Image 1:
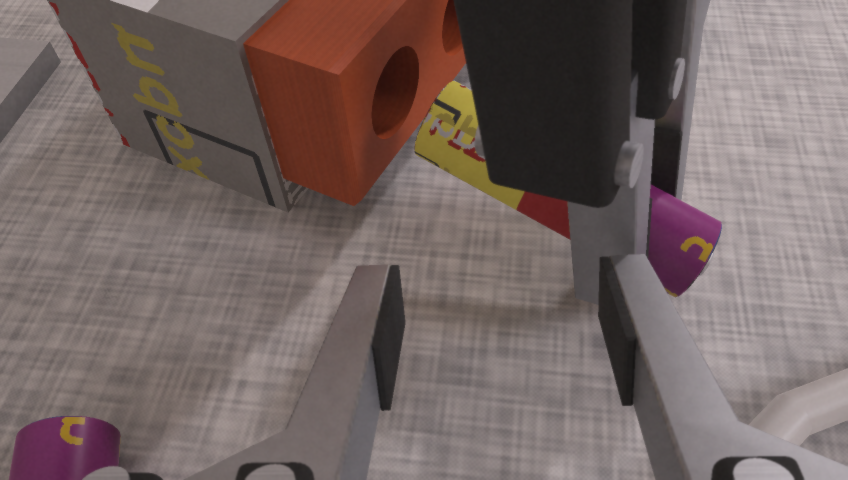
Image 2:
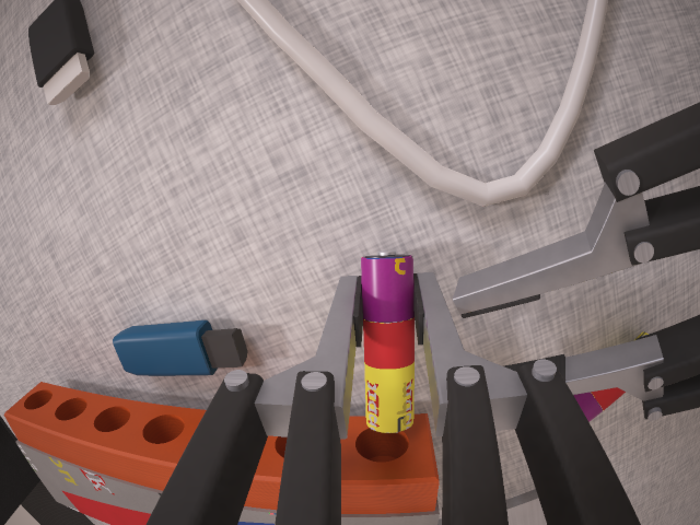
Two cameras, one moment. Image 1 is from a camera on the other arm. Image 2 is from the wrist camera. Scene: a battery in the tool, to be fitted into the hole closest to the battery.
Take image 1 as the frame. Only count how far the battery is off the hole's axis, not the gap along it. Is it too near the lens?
Yes
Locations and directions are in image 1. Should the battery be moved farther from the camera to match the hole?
Yes
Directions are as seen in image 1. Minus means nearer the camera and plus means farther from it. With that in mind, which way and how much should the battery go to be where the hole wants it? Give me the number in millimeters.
+2 mm
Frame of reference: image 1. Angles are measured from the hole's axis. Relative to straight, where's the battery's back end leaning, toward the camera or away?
It's leaning away from the camera.
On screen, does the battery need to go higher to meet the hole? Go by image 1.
Yes
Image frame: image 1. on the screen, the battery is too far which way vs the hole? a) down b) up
a
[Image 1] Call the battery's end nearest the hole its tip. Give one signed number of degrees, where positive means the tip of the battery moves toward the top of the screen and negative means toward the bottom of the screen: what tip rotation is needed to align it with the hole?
-10
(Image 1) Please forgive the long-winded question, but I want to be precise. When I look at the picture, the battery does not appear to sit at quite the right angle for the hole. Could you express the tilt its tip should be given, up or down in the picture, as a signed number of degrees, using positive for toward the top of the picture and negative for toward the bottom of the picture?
-10°
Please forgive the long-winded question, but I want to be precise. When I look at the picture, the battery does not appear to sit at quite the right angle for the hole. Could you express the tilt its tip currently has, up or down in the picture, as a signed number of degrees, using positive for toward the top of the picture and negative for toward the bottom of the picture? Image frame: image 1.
+10°
